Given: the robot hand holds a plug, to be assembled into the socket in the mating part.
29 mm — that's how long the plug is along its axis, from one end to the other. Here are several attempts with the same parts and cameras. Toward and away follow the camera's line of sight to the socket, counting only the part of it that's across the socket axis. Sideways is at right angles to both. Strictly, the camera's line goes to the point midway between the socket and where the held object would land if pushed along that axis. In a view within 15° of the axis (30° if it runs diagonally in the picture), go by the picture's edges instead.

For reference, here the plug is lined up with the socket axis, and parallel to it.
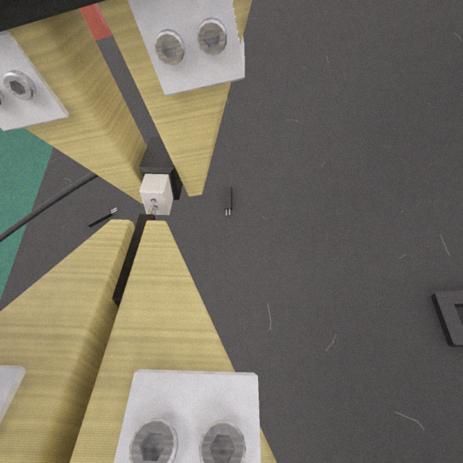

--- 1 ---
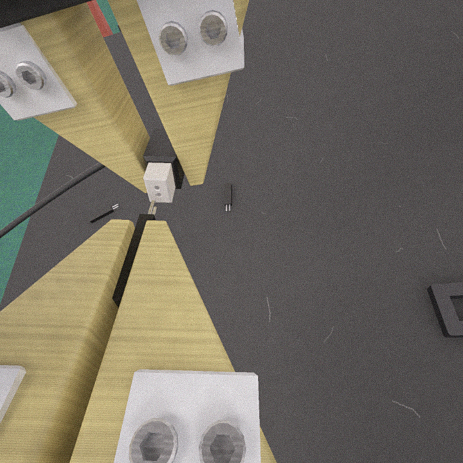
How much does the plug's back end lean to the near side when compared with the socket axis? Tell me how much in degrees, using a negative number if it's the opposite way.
0
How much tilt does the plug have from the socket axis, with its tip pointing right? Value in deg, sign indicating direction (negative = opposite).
0
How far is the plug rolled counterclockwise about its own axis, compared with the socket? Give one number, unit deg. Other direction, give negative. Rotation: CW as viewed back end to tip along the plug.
0
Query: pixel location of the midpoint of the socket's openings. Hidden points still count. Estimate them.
[157, 191]
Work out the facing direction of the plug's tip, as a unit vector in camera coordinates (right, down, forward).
[0.02, -0.76, 0.64]
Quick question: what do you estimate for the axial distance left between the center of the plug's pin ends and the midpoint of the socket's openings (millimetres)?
5 mm

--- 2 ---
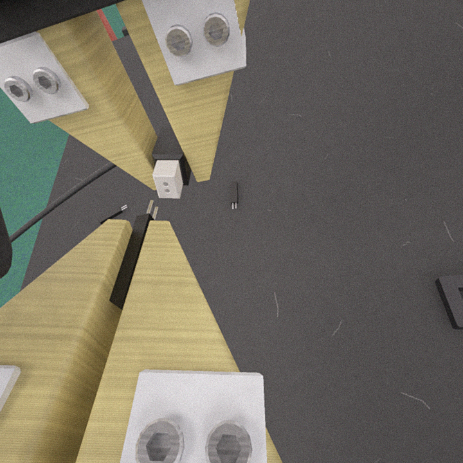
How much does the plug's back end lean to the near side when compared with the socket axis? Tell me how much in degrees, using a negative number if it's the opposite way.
0
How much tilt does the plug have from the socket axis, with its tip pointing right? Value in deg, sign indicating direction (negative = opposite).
0
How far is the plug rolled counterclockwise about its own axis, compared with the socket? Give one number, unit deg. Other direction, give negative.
17
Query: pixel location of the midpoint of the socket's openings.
[166, 187]
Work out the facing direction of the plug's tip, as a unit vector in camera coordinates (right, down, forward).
[0.02, -0.76, 0.64]
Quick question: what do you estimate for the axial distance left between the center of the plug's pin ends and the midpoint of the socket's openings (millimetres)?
9 mm

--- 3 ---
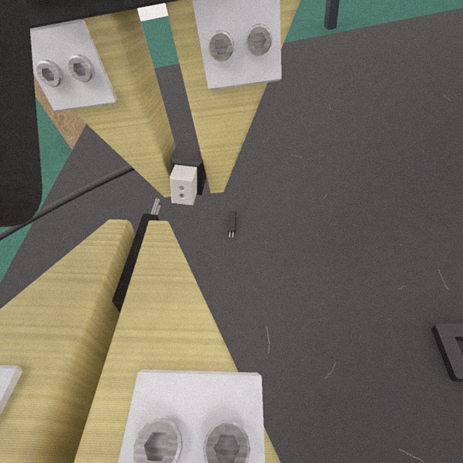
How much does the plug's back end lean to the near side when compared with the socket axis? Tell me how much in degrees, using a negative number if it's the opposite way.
-11
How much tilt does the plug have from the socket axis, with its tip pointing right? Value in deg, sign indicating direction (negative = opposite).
-4
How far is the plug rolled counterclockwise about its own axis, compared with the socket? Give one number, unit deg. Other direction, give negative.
-1
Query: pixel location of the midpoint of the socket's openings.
[181, 192]
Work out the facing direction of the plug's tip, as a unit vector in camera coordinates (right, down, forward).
[0.08, -0.80, 0.59]
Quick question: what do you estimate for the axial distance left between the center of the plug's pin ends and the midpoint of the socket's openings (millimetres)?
6 mm

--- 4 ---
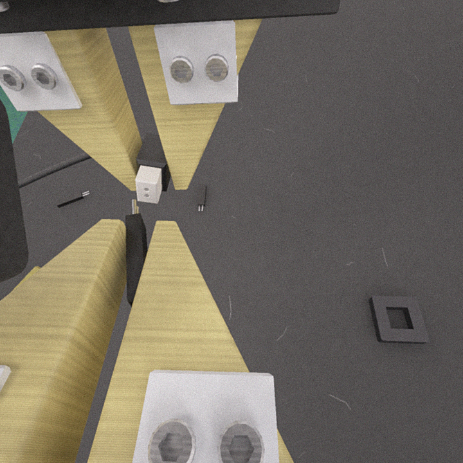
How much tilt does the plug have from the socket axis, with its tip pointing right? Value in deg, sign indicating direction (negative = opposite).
-15
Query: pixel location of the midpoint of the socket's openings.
[146, 192]
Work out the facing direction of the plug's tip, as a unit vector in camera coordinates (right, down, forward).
[-0.24, -0.77, 0.59]
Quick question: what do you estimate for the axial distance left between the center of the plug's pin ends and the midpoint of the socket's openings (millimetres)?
11 mm

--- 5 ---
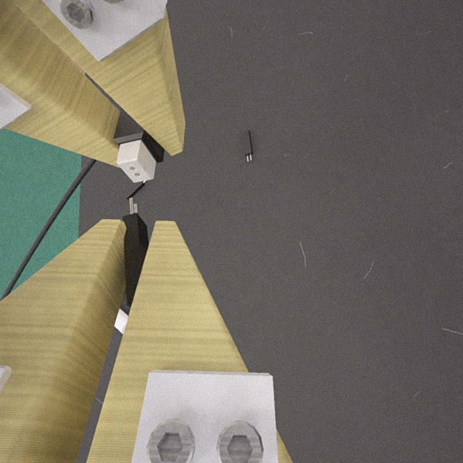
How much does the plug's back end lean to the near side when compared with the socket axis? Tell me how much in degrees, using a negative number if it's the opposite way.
8
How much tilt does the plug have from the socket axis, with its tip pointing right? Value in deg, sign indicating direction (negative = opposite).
-10
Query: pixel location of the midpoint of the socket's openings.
[135, 172]
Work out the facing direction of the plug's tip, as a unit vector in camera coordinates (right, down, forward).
[-0.24, -0.81, 0.53]
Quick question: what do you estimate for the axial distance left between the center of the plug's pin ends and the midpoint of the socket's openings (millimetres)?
10 mm

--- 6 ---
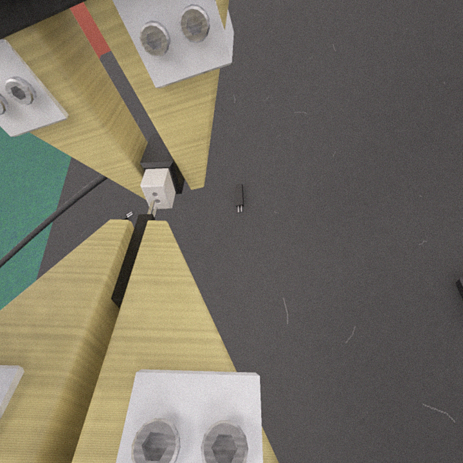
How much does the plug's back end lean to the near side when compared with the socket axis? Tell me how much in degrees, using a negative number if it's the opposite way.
0
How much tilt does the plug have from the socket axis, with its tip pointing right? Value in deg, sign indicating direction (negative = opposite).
0
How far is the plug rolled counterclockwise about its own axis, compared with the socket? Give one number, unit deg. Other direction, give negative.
0
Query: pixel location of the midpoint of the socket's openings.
[156, 198]
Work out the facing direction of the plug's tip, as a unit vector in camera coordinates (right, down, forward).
[0.02, -0.76, 0.64]
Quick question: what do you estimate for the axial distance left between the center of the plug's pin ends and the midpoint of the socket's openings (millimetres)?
2 mm

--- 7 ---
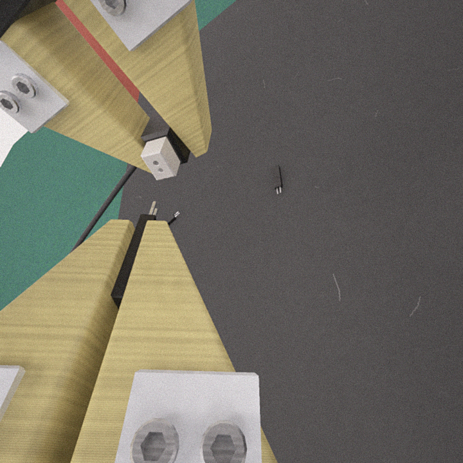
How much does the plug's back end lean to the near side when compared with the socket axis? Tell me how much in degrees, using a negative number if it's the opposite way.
4
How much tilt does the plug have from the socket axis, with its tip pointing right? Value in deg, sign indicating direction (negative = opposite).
0
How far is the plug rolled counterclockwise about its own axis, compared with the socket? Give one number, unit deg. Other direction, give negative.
-20
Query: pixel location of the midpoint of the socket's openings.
[158, 167]
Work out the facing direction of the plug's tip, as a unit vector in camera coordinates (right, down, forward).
[0.03, -0.73, 0.68]
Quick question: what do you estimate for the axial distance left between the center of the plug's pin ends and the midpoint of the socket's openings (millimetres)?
11 mm
